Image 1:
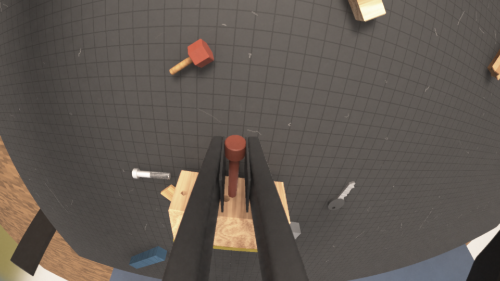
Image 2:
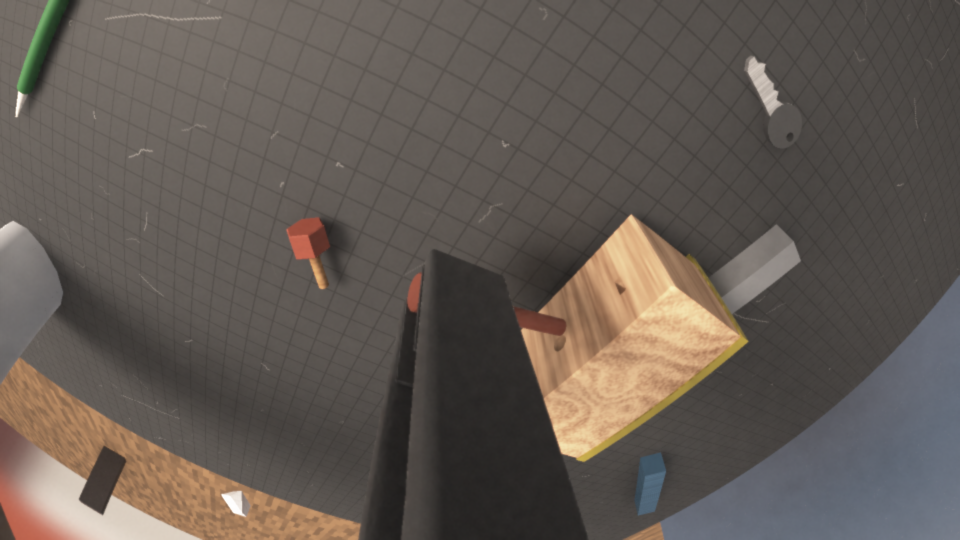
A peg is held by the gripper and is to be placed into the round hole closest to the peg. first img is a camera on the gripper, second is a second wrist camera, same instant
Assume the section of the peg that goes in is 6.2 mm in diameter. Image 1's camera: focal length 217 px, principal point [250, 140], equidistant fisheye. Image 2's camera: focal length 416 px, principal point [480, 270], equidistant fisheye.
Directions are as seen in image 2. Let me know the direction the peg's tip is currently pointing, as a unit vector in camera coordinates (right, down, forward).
[0.85, 0.25, 0.47]
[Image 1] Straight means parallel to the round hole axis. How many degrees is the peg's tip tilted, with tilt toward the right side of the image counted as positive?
3°
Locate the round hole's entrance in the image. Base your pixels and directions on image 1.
[225, 198]
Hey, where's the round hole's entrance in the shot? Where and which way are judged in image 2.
[559, 343]
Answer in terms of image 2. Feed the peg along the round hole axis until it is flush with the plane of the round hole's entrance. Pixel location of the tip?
[566, 330]
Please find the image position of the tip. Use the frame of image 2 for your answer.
[560, 327]
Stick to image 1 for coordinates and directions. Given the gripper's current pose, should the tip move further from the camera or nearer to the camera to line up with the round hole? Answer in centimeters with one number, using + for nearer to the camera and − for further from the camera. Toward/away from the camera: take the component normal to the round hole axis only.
0.27
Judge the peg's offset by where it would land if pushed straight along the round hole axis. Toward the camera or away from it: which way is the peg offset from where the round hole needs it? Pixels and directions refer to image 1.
Away
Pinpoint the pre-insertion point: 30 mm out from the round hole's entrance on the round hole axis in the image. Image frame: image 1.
[229, 168]
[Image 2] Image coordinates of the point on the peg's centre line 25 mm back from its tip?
[502, 313]
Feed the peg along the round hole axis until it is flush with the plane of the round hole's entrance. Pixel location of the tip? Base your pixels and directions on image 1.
[231, 196]
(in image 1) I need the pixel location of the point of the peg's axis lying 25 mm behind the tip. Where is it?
[233, 174]
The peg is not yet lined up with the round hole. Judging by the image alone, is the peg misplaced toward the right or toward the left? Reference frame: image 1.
Toward the right
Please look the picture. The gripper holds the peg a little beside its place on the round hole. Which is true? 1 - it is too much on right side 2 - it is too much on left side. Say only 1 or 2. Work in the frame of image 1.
1
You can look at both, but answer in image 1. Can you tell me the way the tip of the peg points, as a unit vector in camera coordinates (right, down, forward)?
[-0.10, 0.69, 0.72]
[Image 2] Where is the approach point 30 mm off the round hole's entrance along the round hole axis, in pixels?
[490, 309]
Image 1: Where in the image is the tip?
[232, 193]
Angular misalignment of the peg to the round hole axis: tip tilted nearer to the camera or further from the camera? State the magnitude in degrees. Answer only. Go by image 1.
13° further
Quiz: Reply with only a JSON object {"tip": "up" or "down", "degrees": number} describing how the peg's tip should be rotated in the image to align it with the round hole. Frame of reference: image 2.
{"tip": "down", "degrees": 10}
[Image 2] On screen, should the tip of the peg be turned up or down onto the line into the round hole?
down
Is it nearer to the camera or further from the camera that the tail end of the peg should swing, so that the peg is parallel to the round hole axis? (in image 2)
further
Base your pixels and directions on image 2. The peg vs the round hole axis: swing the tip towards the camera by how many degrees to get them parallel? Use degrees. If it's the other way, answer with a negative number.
9
